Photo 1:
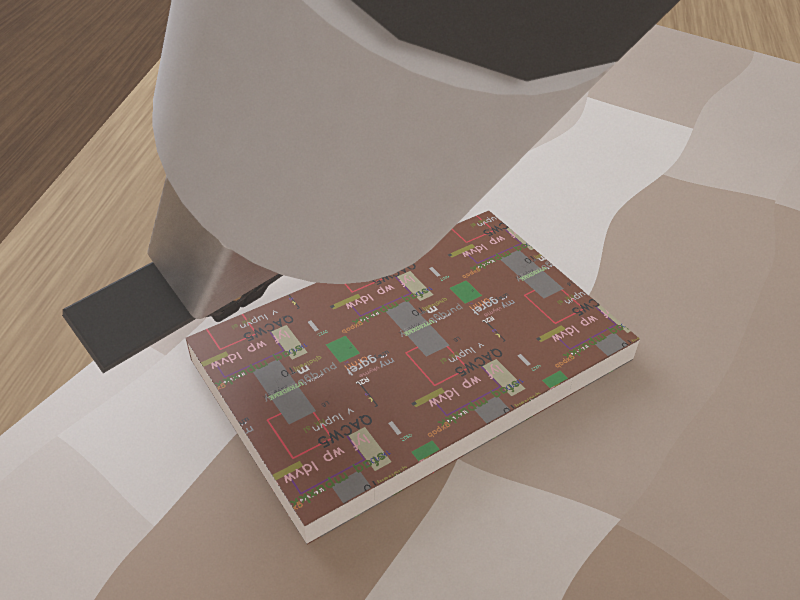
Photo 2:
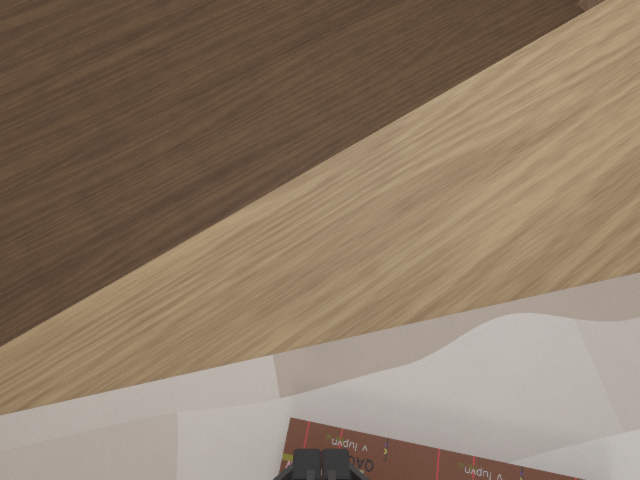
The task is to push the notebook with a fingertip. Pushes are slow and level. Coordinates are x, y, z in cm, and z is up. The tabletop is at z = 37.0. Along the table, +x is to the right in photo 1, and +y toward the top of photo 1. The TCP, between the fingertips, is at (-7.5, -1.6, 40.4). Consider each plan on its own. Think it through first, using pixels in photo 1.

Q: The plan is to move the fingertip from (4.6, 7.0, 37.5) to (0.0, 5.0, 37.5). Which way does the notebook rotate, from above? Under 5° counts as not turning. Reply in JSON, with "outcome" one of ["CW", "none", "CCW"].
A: Center of mass: (413, 349)
Path: (543, 212) to (440, 240)
Looking along the push, its line passes 5.3 cm right of the center of mass.
Pushing on the right turns it counterclockwise.
Answer: {"outcome": "CCW"}

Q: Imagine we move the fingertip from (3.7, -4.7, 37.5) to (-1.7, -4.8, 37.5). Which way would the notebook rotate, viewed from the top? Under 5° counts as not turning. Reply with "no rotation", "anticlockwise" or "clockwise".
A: Center of mass: (413, 349)
Path: (561, 426) to (400, 427)
Looking along the push, its line passes 3.5 cm left of the center of mass.
Pushing on the left turns it clockwise.
Answer: clockwise

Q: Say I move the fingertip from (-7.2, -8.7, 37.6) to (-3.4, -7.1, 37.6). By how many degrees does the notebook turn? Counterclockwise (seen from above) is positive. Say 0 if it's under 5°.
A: Center of mass: (413, 349)
Path: (218, 528) to (349, 484)
Looking along the push, its line passes 4.6 cm right of the center of mass.
Pushing on the right turns it counterclockwise.
Answer: 15
